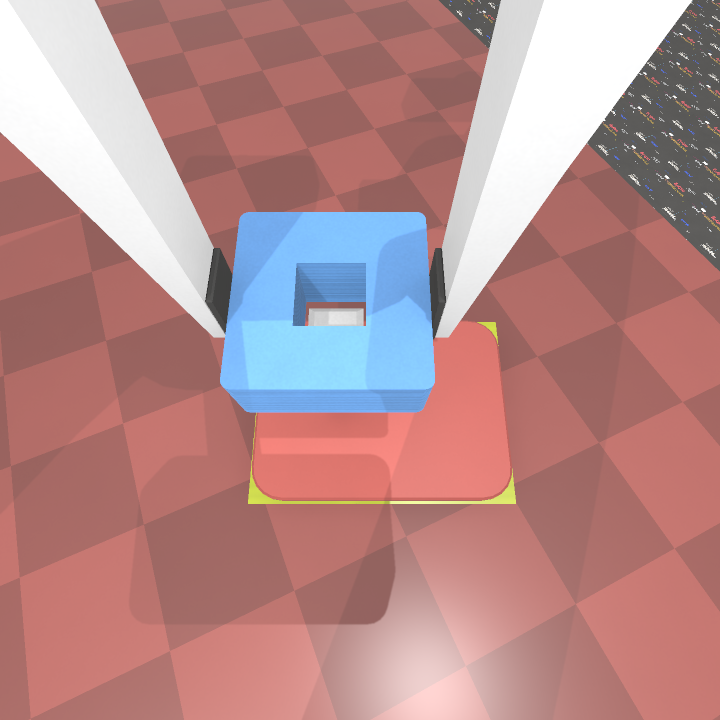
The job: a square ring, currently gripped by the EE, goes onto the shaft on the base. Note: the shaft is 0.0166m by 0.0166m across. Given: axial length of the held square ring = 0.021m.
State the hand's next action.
It's lined up and straight, so guide it straight on.
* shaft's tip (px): (335,330)
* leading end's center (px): (335,329)
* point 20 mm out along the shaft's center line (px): (330,298)
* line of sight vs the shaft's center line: 25°
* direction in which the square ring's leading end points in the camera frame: [0.00, 0.37, 0.93]
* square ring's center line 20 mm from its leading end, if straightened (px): (330,295)
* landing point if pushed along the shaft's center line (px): (335,331)
